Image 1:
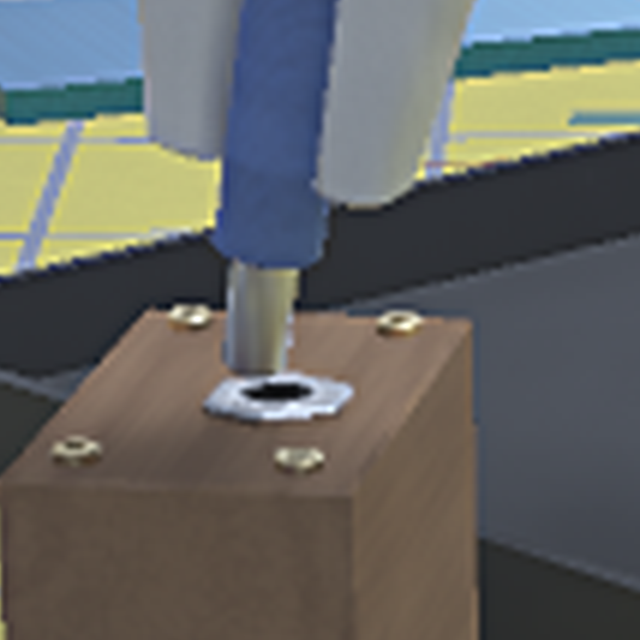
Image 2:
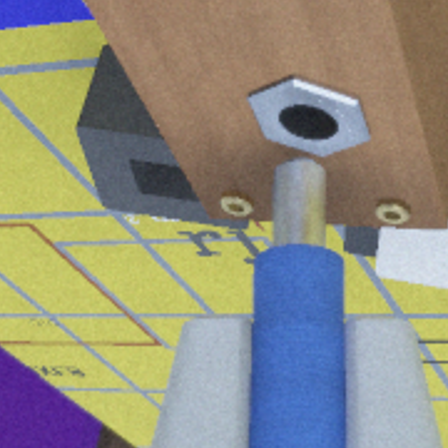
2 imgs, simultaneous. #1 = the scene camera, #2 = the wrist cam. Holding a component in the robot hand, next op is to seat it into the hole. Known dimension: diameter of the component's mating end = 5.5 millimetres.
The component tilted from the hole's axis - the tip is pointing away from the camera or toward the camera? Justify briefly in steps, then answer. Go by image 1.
If it were straight, the component would be seen about 74° from end-on
It's seen about 68° from end-on
Its tail end leans 74 - 68 = 6° toward the camera, so its tip points away from the camera
Answer: Away
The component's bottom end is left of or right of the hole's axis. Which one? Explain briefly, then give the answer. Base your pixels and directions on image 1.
Tip at (252, 370), hole at (277, 393)
Gap along the axis ≈ 3.0 mm
Pushed straight in, it lands at (253, 405)
Its miss has a component of 24.7 px left
Scale that way ≈ 11.9 px/mm
Offset = 24.7 / 11.9 = 2.1 mm
Answer: Left
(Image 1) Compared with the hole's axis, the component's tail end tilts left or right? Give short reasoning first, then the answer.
Tip at (252, 370)
30 mm back along its center line: (294, 28)
If it were straight, that would be at (240, 13)
The difference has a component of 53.7 px right
At about 12.27 px/mm, that's 53.7 / 12.27 = 4.4 mm
Its tail end leans asin(4.4 / 30) = 8° that way, so its tip points left
Answer: Right
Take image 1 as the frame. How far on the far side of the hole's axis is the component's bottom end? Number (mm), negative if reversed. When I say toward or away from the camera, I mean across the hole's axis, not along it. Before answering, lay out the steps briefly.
Image 1: tip at (252, 370), hole at (277, 393)
Image 2: tip at (299, 166), hole at (308, 122)
Let g be the gap along the axis, d the offset away from image 1's camera, and s the offset to the right in image 1
s ≈ -2.1 mm
In image 1 it looks 1.9 mm out along the axis: 0.96 g + 0.27 d = 1.9
In image 2 it looks 4.7 mm out along the axis: 0.84 g - 0.45 d - 0.3 s = 4.7
Solving: g = 3.0 mm, d = -3.5 mm
Answer: -3.5
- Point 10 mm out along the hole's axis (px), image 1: (274, 277)
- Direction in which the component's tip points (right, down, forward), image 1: [-0.13, 0.86, 0.50]
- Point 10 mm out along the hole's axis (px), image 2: (289, 206)
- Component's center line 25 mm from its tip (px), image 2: (297, 396)
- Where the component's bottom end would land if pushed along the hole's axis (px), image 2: (305, 143)
